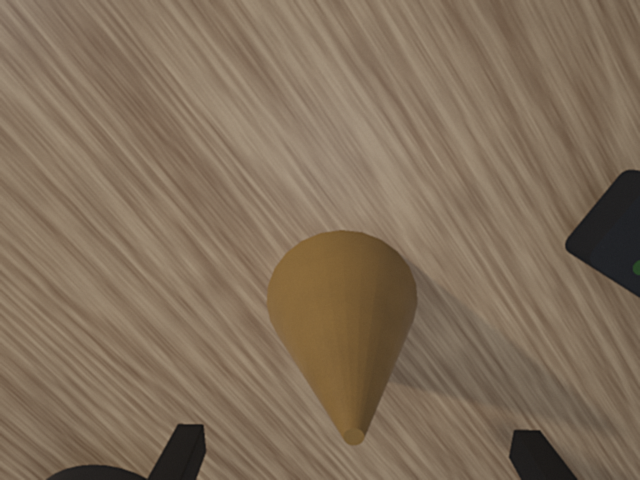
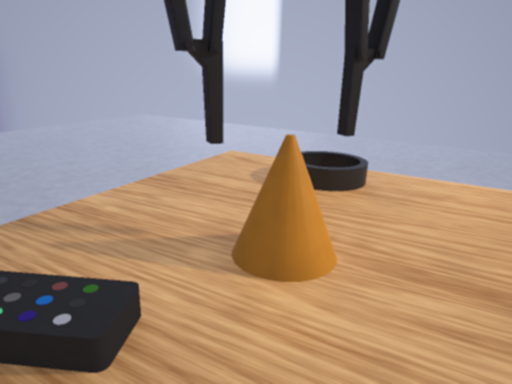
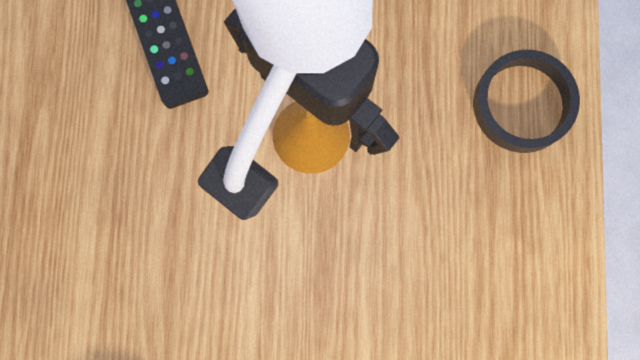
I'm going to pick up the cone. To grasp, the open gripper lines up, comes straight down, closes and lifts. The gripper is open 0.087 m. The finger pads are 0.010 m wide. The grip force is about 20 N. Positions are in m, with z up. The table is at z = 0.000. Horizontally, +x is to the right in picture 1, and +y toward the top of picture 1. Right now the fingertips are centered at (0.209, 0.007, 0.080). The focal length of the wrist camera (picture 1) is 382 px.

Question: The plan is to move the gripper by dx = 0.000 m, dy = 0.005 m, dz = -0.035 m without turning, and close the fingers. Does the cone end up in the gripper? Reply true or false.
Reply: true

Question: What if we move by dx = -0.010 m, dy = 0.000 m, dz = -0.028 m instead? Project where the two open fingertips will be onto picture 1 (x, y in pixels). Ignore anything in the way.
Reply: (200, 376) and (444, 380)

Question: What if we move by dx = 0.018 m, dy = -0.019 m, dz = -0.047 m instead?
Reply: (286, 387) and (495, 391)

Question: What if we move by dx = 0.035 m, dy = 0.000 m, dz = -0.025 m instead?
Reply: (327, 384) and (579, 388)

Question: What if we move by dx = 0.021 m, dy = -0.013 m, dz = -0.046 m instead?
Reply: (293, 377) and (506, 381)

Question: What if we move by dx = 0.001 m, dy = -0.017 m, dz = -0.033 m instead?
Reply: (238, 408) and (468, 412)

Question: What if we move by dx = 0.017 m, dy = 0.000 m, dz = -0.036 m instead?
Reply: (280, 363) and (512, 367)

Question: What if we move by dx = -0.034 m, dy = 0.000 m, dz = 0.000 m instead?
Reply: (87, 437) and (390, 442)
